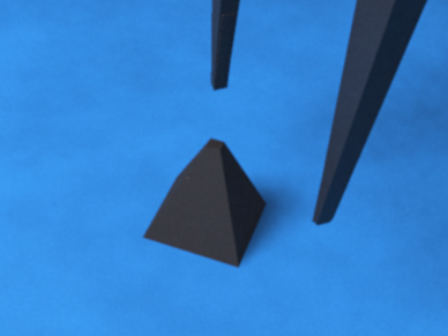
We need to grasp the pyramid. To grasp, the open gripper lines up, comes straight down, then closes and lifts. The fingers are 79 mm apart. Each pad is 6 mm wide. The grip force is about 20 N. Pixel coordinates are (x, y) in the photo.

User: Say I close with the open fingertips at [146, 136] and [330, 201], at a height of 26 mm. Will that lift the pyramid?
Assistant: Yes.
